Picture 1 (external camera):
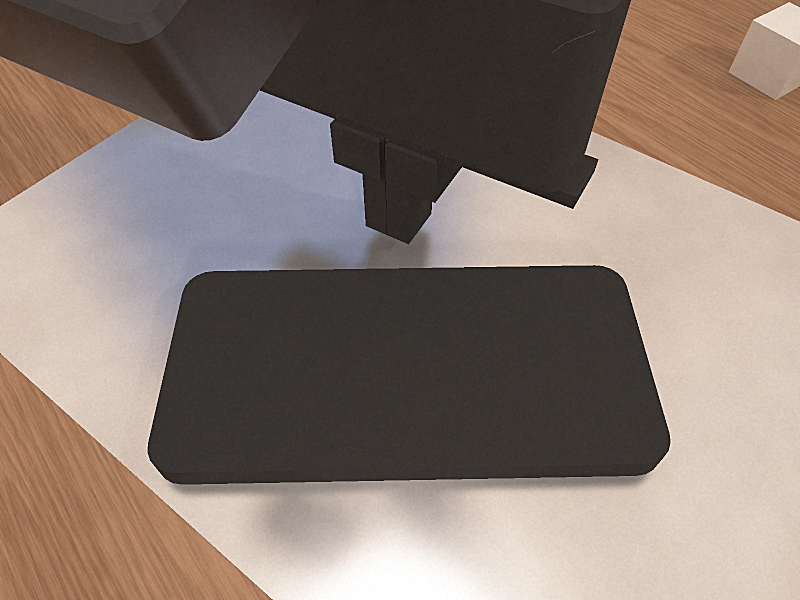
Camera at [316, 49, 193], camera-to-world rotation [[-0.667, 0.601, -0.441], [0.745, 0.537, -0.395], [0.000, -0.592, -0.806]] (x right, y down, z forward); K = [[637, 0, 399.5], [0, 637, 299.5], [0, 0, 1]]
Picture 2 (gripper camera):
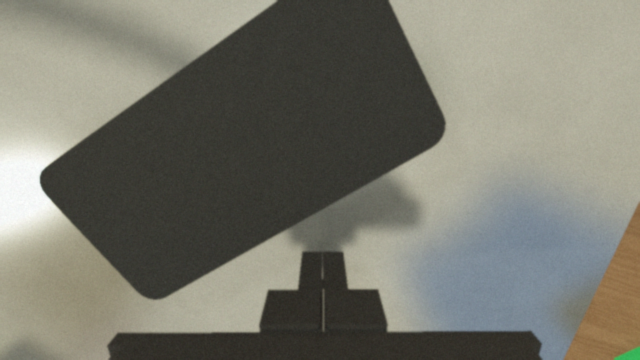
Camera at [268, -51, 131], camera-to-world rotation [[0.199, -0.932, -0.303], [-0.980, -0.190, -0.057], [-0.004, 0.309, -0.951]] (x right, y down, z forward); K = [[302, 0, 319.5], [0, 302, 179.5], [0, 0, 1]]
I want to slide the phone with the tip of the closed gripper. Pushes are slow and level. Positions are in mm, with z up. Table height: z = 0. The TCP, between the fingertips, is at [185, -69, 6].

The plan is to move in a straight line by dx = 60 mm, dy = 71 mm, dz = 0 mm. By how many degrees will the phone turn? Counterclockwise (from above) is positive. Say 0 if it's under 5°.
-33

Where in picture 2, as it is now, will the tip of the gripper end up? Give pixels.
[181, 114]

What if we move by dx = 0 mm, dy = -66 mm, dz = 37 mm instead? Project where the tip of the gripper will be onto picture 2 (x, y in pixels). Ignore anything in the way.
[493, 354]

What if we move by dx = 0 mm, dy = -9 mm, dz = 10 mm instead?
[343, 285]

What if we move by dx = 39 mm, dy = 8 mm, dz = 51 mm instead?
[323, 253]

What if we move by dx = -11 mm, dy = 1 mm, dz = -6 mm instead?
[317, 279]

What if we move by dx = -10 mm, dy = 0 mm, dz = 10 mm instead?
[318, 299]
